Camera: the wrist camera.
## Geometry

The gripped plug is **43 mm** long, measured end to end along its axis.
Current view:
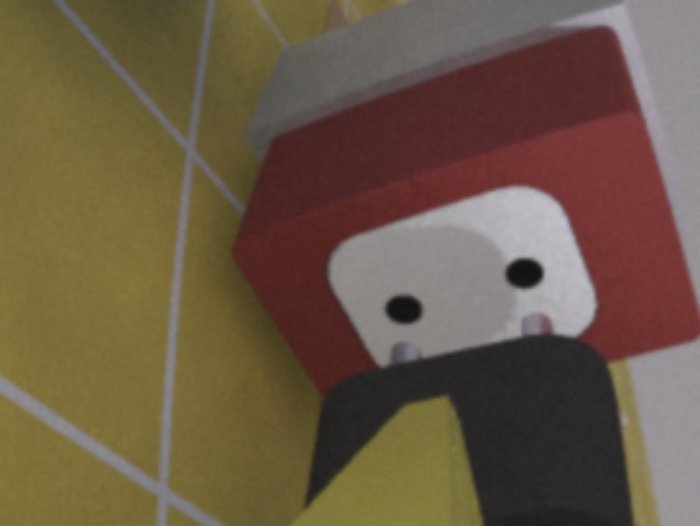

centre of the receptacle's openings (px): x=463, y=291
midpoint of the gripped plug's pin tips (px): x=470, y=336
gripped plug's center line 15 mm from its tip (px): x=468, y=409
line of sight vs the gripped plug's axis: 38.8°
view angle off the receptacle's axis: 36.2°
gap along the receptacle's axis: 9.8 mm
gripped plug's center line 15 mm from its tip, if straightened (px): x=468, y=409
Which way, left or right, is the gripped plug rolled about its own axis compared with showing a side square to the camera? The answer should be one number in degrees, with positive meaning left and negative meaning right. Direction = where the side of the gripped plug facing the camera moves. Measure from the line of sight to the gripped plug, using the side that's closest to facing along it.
17.0
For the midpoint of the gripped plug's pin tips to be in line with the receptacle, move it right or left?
left
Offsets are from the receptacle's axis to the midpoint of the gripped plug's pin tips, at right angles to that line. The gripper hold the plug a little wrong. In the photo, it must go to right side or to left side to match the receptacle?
Left side
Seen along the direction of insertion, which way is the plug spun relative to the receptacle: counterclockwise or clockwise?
It's spun clockwise.
